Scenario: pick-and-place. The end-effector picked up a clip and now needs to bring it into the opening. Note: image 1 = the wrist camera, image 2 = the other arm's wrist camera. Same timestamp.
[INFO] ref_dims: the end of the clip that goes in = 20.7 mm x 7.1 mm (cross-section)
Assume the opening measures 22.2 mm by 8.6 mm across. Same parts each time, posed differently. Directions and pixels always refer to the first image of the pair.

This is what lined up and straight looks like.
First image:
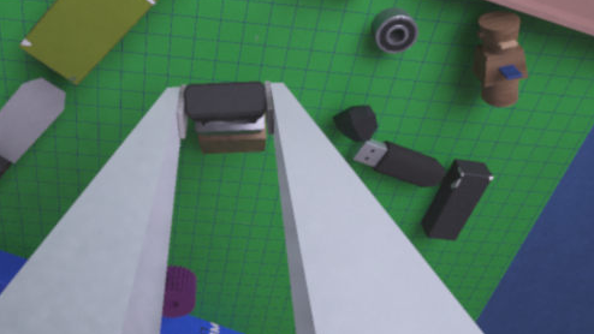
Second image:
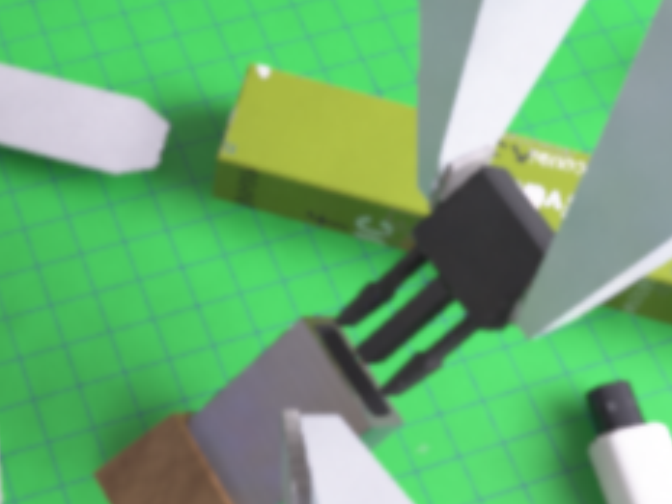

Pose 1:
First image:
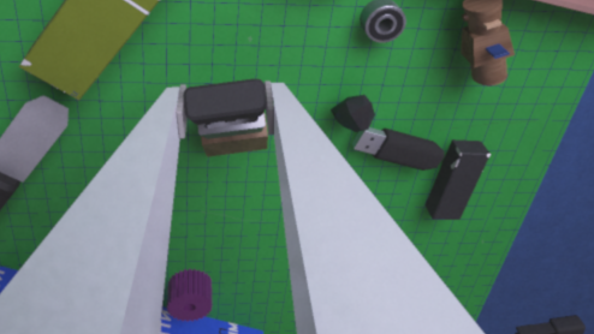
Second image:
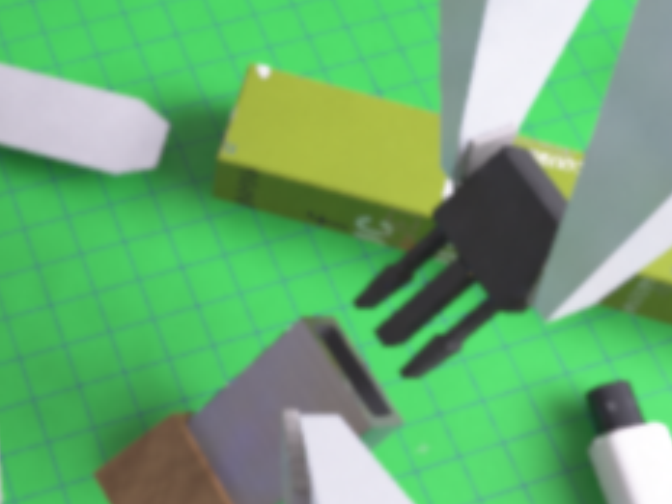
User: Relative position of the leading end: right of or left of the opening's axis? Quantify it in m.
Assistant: 0.0001 m left
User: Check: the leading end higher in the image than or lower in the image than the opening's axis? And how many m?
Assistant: 0.0002 m lower
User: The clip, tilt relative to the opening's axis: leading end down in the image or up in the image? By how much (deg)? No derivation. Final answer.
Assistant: 0 degrees
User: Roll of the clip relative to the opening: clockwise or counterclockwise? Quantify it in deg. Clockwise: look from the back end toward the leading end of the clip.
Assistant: 0 degrees
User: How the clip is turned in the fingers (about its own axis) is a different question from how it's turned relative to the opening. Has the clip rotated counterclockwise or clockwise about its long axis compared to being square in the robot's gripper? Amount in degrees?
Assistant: 5 degrees counterclockwise
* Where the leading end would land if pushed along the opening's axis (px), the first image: [229, 114]

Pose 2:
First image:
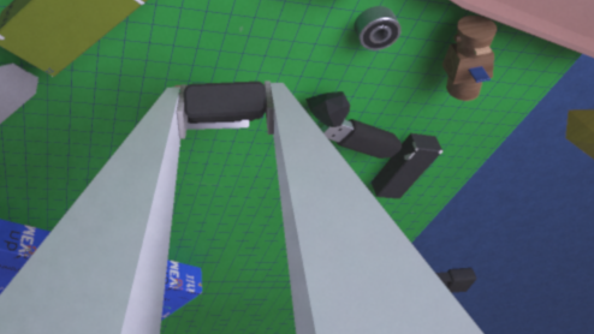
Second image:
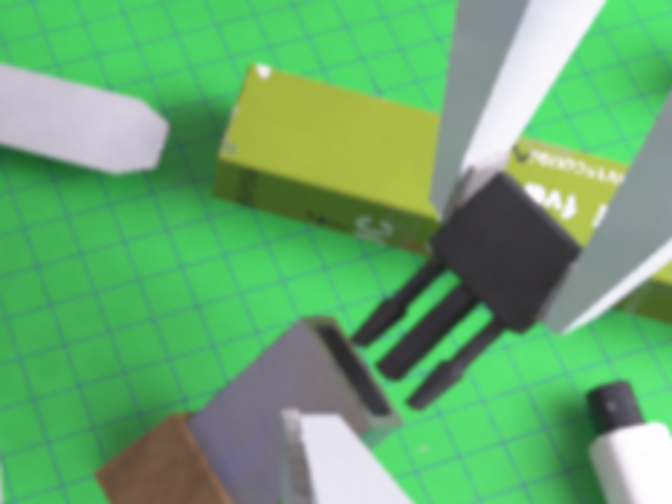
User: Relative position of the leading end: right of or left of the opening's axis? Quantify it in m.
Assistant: 0.0050 m right
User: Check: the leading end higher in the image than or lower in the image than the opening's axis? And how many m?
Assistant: 0.0001 m higher
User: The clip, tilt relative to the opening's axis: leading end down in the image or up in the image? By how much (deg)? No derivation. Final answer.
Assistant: 12 degrees down
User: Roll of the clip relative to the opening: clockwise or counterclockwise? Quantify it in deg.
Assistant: 1 degree counterclockwise
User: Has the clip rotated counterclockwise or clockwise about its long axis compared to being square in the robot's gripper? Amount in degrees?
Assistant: 0 degrees
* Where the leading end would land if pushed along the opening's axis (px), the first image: [227, 111]

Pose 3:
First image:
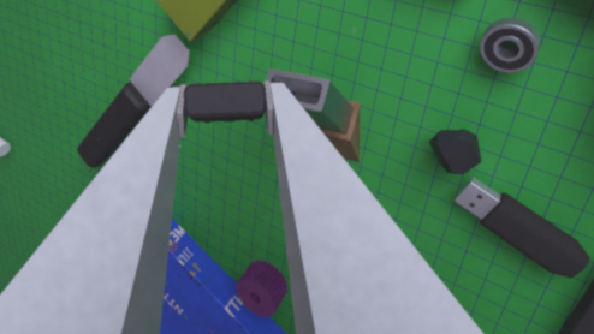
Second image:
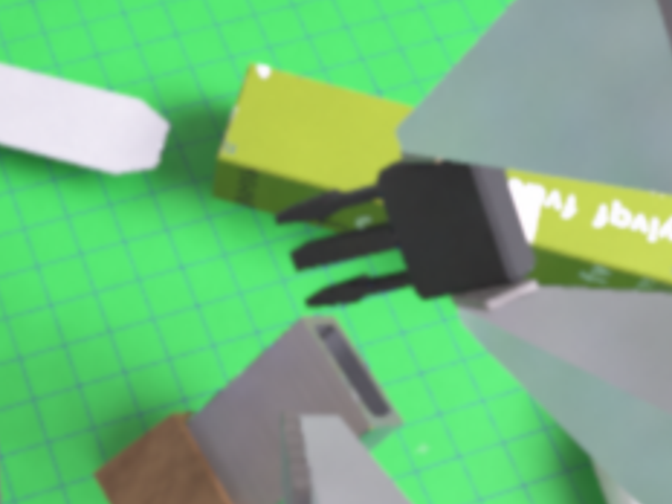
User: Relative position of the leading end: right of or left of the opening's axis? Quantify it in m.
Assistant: 0.0224 m left
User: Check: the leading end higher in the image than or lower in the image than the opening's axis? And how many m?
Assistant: 0.0097 m lower
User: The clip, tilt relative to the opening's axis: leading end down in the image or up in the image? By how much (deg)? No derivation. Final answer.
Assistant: 12 degrees up
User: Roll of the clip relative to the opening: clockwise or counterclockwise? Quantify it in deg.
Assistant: 20 degrees counterclockwise
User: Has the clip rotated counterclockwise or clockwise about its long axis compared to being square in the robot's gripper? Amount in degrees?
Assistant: 0 degrees
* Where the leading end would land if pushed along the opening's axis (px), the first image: [242, 120]

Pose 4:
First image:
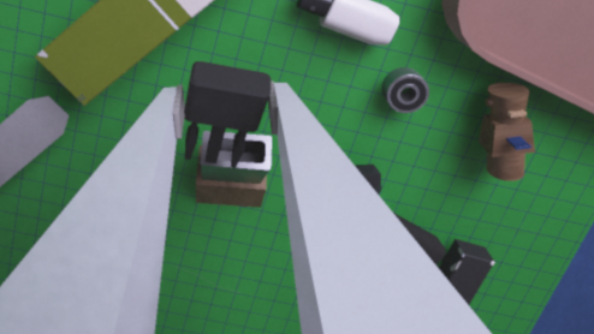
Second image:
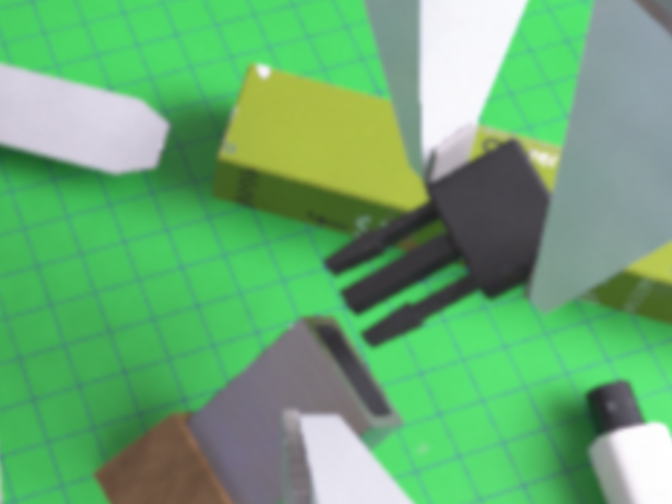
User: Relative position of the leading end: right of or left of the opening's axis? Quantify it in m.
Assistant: 0.0094 m left
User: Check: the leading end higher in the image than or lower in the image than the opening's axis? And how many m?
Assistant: 0.0037 m lower
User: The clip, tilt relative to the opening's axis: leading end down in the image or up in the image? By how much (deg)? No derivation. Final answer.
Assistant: 21 degrees down
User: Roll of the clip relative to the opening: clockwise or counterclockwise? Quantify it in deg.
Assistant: 3 degrees clockwise
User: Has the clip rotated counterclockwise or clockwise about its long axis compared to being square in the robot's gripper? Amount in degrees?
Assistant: 6 degrees clockwise
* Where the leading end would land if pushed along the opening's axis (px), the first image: [211, 159]
